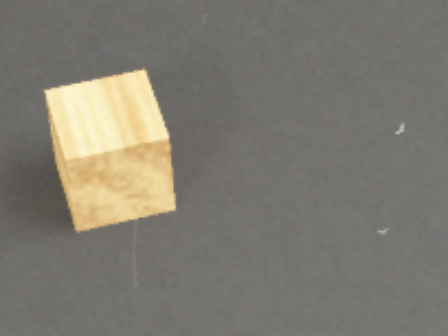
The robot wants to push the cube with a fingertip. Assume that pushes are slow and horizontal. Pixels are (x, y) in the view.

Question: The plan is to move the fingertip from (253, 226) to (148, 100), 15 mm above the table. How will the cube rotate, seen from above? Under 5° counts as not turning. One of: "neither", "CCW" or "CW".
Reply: CCW
